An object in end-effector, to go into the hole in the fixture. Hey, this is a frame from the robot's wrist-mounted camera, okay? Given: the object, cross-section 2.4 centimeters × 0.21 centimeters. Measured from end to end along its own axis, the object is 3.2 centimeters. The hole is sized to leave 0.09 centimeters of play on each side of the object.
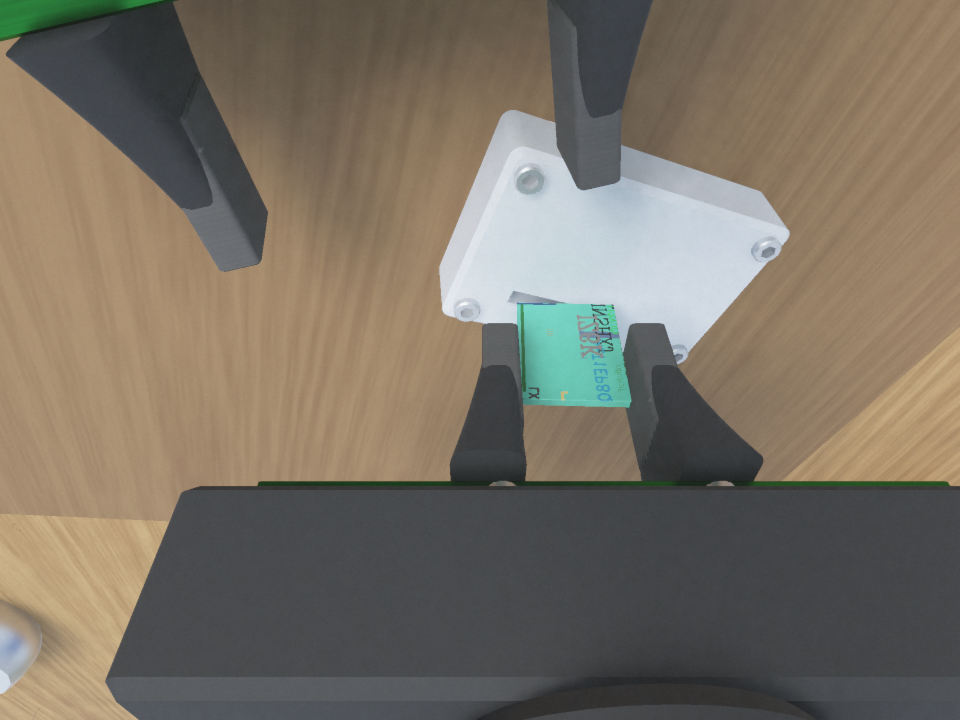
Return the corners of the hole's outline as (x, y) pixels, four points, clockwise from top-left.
(513, 292), (603, 312), (596, 323), (507, 303)

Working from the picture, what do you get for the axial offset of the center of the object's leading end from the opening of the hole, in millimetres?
4.0 mm

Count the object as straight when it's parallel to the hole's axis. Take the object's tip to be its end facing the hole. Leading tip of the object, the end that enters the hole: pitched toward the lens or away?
Away

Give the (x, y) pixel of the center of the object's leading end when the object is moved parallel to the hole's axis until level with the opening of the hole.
(561, 295)

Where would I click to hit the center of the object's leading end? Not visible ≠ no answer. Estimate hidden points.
(564, 306)

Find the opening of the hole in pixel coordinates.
(556, 308)

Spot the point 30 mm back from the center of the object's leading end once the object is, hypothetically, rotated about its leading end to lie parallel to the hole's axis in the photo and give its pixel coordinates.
(589, 399)

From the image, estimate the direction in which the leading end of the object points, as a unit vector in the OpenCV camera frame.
[0.03, -0.71, 0.70]

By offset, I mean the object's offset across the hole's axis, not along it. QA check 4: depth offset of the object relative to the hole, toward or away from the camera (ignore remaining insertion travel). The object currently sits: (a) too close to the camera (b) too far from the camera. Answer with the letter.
a

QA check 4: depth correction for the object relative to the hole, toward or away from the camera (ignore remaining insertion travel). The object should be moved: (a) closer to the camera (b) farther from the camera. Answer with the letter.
b

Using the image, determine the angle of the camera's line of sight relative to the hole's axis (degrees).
44.7°

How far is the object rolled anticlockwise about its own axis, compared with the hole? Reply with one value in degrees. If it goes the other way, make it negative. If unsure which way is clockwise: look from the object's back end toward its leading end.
20.6

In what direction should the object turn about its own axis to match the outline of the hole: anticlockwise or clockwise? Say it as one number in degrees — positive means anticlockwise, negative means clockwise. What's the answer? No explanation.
-20.6

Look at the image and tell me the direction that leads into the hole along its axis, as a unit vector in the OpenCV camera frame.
[-0.09, -0.74, 0.67]
